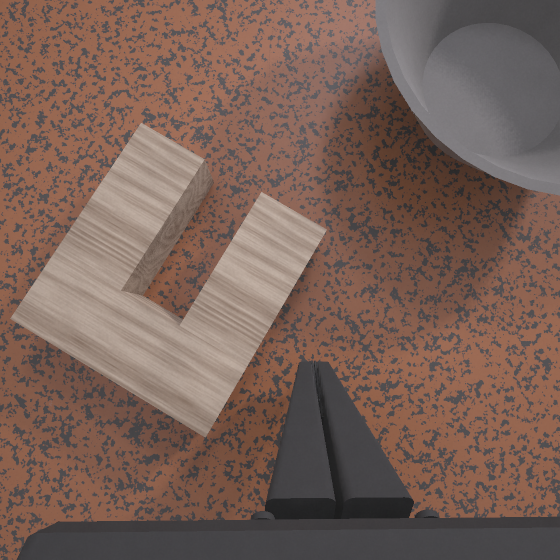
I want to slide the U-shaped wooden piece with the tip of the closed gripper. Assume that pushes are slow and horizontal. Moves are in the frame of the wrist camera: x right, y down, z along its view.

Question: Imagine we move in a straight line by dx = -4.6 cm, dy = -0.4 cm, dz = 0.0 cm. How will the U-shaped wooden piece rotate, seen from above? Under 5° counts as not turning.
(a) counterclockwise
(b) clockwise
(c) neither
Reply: b

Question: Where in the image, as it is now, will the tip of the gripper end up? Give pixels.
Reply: (187, 353)

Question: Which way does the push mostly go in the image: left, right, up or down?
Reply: left

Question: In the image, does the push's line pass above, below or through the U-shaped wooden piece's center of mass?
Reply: Below it
